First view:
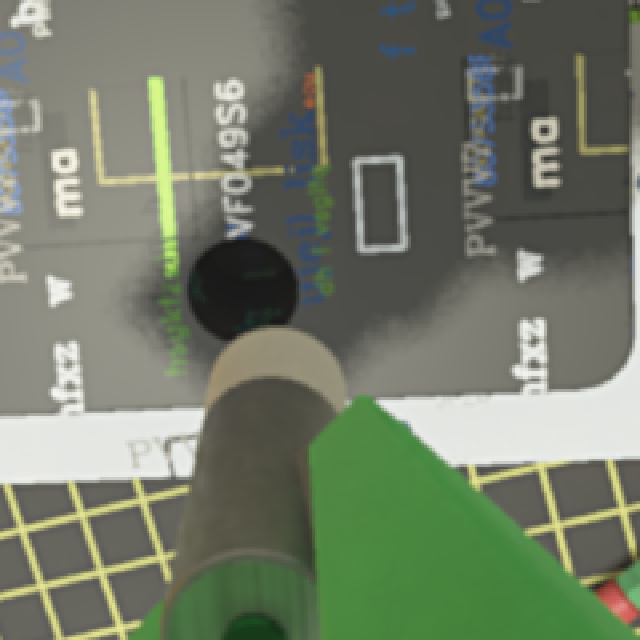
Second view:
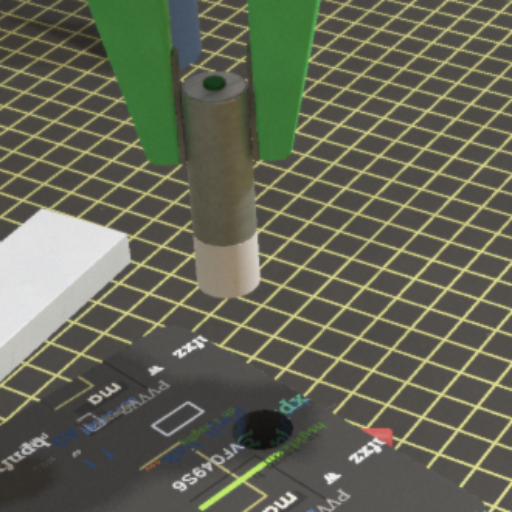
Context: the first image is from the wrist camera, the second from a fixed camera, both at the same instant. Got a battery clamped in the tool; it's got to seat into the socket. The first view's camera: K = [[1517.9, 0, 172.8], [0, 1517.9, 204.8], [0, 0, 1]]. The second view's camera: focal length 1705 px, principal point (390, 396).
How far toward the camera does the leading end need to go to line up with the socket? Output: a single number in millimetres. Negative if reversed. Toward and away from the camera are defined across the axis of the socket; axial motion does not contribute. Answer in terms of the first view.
-2.2

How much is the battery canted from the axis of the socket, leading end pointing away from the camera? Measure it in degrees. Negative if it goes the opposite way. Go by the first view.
-1
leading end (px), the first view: (277, 391)
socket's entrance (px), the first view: (242, 291)
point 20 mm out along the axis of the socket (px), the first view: (233, 338)
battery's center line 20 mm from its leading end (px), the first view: (270, 470)
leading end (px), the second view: (228, 281)
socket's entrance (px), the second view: (262, 429)
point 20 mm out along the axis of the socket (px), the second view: (256, 365)
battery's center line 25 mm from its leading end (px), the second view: (221, 187)
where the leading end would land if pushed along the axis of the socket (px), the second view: (242, 421)
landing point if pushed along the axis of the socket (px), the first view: (287, 281)

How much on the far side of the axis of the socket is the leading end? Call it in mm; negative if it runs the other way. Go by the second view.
3.8
